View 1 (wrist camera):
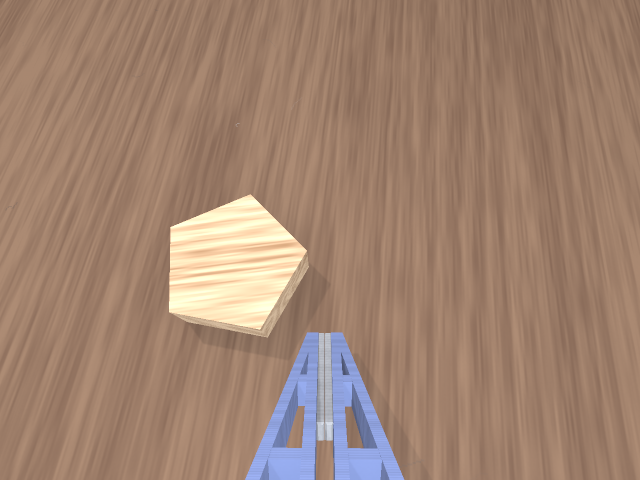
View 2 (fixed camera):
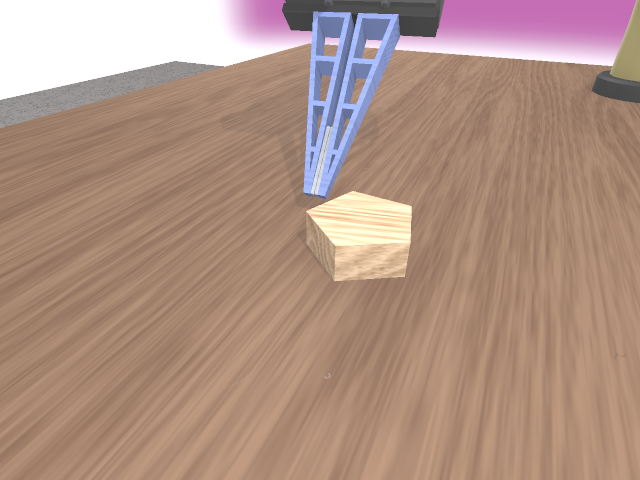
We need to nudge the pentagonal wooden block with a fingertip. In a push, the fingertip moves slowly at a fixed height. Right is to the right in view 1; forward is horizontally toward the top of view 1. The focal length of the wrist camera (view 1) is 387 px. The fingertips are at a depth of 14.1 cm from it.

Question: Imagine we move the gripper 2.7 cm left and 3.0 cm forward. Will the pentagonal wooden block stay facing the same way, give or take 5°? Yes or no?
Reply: No

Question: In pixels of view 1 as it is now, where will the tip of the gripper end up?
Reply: (255, 262)

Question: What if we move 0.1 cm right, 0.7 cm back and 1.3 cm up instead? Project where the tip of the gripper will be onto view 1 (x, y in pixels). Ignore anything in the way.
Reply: (327, 357)

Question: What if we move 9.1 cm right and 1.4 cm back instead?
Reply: (588, 381)

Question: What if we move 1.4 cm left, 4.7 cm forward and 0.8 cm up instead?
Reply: (287, 213)

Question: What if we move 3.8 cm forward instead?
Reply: (324, 243)

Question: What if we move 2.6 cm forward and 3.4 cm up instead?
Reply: (324, 237)
